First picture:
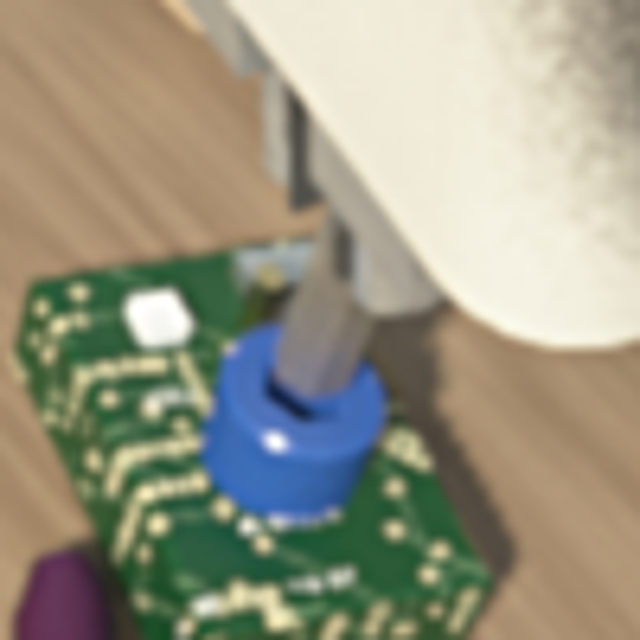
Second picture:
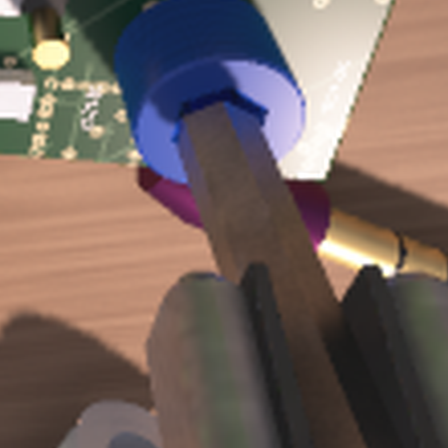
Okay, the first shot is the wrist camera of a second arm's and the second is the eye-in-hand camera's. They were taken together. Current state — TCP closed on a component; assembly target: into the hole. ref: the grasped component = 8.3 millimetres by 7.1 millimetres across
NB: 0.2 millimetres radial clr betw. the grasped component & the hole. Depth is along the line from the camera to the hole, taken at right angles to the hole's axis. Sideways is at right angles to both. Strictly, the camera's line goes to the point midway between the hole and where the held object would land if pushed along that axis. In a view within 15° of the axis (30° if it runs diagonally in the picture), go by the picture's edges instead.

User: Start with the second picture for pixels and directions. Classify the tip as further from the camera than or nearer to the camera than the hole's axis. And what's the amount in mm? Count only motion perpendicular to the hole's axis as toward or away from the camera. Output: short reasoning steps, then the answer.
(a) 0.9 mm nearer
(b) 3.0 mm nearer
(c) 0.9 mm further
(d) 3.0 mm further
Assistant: The second picture: tip at (215, 130), hole at (219, 125)
The first picture: tip at (309, 371), hole at (305, 387)
Let g be the gap along the axis, d the offset away from the second picture's camera, and s the offset to the right in the second picture
s ≈ -0.6 mm
In the second picture it looks 0.3 mm out along the axis: 0.69 g + 0.73 d = 0.3
In the first picture it looks 1.7 mm out along the axis: 0.69 g - 0.67 d - 0.26 s = 1.7
Solving: g = 1.4 mm, d = -0.9 mm
So: a

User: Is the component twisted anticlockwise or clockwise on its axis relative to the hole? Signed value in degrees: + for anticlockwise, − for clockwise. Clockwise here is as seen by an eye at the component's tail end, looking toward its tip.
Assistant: 6

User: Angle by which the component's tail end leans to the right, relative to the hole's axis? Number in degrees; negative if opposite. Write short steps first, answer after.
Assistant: Tip at (215, 130)
30 mm back along its center line: (319, 396)
If it were straight, that would be at (314, 398)
The difference has a component of 5.7 px to the right
At about 13.65 px/mm, that's 5.7 / 13.65 = 0.4 mm
Its tail end leans asin(0.4 / 30) = 1° that way, so its tip points to the left
So: 1

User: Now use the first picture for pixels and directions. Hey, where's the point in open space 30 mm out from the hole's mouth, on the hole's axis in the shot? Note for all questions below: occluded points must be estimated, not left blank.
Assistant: (383, 177)

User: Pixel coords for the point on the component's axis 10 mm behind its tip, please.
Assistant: (335, 305)

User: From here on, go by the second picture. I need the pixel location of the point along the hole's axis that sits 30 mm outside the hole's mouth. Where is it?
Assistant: (318, 387)

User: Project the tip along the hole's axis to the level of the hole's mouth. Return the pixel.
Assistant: (212, 121)

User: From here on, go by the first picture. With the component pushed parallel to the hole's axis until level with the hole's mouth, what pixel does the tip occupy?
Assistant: (305, 380)
